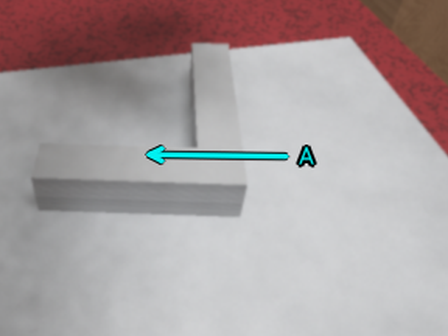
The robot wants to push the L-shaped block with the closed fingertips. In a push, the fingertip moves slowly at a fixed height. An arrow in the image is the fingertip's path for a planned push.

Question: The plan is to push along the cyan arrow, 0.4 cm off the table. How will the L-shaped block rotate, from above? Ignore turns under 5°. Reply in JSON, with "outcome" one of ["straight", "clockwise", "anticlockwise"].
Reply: {"outcome": "straight"}
